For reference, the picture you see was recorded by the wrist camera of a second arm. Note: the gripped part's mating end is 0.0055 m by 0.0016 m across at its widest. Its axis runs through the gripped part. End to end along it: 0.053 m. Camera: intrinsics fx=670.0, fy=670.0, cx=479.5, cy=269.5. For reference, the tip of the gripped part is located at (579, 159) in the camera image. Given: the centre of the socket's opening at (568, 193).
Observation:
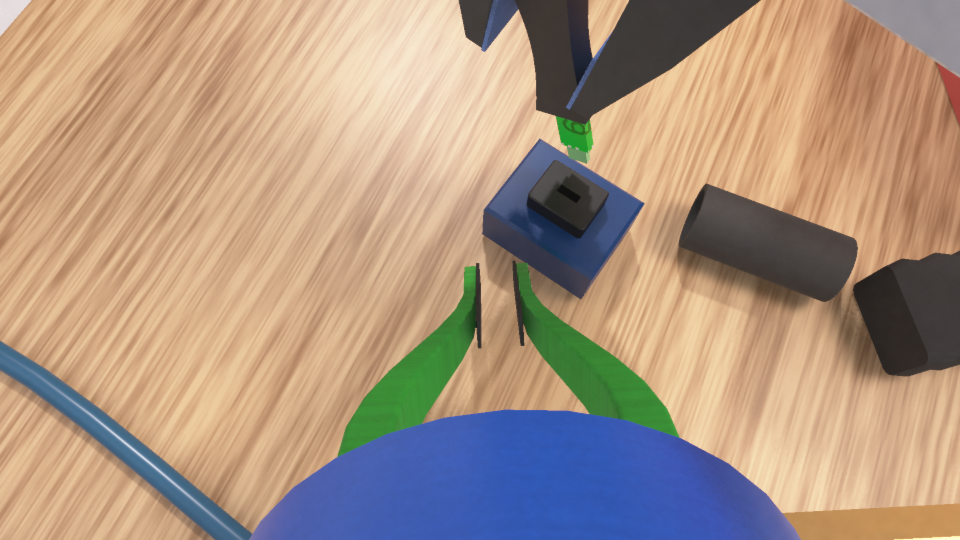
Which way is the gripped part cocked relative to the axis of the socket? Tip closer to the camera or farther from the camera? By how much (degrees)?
closer, 9°

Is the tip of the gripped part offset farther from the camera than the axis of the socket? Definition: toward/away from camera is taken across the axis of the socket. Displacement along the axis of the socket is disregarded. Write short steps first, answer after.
Tip at (579, 159), socket at (568, 193)
Gap along the axis ≈ 5.2 mm
Pushed straight in, it lands at (576, 168)
Its miss has a component of 26.1 px farther from the camera
Scale that way ≈ 3.35 px/mm
Offset = 26.1 / 3.35 = 7.8 mm
=> yes

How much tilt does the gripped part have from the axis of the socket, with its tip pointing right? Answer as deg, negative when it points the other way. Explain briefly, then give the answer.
Tip at (579, 159)
30 mm back along its center line: (564, 67)
If it were straight, that would be at (601, 90)
The difference has a component of 43.0 px left
At about 4.54 px/mm, that's 43.0 / 4.54 = 9.5 mm
Its tail end leans asin(9.5 / 30) = 18° that way, so its tip points right
=> 18

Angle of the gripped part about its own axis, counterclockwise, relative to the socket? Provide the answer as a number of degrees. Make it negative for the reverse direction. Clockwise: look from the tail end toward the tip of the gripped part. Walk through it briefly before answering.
Across its tip, its midline runs from (570, 156) to (588, 162)
Matched to the socket, that would run from (570, 155) to (588, 162)
So it's rolled about 2° counterclockwise
=> 2

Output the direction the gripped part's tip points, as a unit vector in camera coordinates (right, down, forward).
[0.23, 0.55, 0.80]

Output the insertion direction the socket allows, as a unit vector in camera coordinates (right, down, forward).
[-0.02, 0.34, 0.94]

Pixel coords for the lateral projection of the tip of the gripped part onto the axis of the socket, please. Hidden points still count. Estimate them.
(571, 184)

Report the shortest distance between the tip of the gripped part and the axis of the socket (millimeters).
7.8 mm
